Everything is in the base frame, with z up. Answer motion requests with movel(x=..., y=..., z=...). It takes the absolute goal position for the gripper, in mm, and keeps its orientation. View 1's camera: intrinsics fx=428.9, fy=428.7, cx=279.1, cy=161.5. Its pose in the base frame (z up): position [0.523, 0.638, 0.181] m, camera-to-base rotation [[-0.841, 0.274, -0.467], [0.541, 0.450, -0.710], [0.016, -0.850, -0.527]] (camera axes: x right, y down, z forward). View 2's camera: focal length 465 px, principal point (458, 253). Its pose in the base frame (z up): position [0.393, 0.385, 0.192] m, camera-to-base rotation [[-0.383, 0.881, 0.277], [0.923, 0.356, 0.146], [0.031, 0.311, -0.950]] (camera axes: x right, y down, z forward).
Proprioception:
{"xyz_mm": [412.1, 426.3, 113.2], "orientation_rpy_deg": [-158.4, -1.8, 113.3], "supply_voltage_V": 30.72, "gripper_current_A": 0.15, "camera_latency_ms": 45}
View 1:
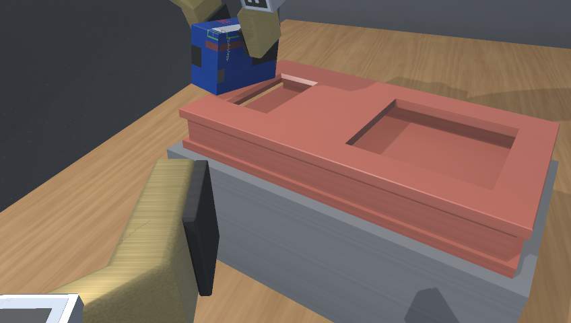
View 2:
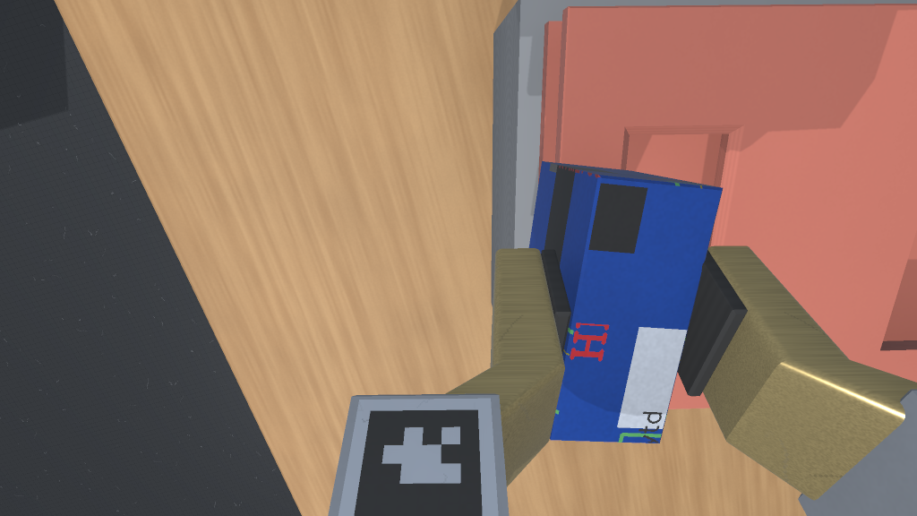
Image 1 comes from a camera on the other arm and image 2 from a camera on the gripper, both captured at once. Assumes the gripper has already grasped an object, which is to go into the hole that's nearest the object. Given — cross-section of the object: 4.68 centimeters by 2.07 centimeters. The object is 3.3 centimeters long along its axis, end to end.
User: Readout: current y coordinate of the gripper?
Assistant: 426.3
